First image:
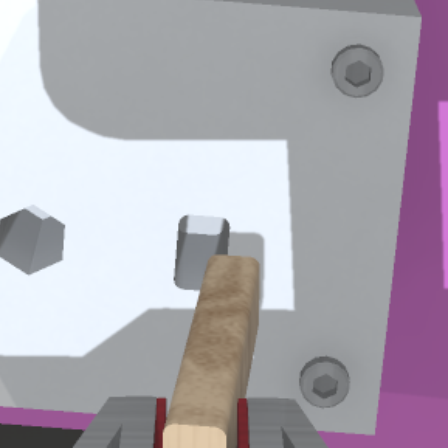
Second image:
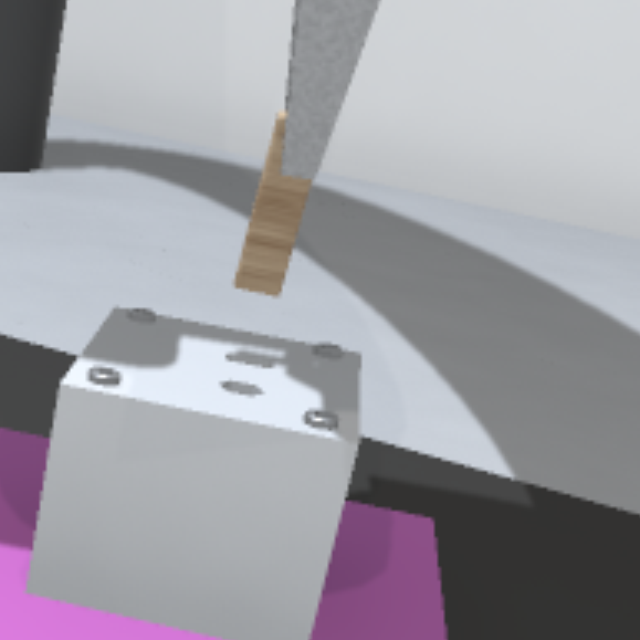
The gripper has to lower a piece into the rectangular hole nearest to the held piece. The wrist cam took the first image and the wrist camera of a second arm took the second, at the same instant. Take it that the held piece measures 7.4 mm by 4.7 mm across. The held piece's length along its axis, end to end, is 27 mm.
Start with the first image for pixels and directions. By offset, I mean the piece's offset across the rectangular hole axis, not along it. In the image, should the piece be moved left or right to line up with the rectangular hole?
Left
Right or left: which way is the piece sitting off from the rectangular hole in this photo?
right
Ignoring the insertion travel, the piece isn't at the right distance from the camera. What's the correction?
Move it farther from the camera.
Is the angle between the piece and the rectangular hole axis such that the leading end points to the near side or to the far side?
Near side
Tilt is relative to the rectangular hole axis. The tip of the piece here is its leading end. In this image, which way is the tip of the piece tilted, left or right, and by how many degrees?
Right, 7 degrees
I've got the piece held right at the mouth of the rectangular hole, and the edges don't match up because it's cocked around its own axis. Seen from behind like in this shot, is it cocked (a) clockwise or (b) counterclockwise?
b
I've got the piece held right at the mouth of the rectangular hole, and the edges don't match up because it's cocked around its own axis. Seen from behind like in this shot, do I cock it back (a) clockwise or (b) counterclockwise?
a
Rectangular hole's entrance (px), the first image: (201, 253)
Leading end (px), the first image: (233, 293)
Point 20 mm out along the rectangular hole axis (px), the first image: (200, 352)
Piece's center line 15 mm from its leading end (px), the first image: (213, 382)
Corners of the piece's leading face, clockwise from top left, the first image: (207, 254), (260, 257), (258, 333), (206, 329)
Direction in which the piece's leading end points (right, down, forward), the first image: [0.12, -0.24, 0.96]
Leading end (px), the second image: (256, 287)
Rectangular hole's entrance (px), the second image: (249, 360)
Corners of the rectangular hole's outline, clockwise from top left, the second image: (227, 352), (274, 361), (272, 369), (224, 359)
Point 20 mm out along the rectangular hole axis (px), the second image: (276, 237)
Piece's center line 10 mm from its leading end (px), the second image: (273, 227)
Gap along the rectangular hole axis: 11.2 mm
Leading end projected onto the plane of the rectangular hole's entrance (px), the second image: (242, 354)
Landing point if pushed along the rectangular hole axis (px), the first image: (231, 242)
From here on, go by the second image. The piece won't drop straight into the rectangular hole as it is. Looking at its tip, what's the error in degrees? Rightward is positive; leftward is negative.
-3°
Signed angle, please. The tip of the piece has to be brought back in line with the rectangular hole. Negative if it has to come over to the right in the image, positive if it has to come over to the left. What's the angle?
-3°
